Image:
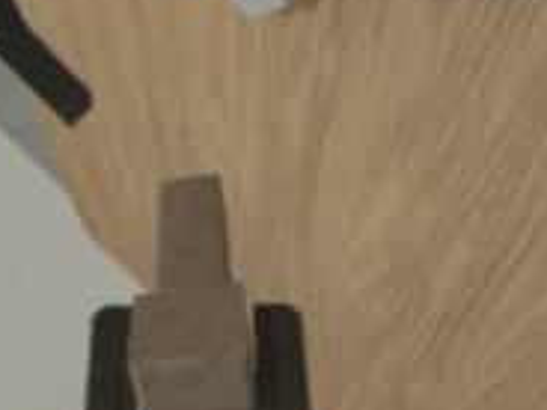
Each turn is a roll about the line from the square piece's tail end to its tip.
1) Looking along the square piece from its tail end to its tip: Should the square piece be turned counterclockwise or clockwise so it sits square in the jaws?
clockwise
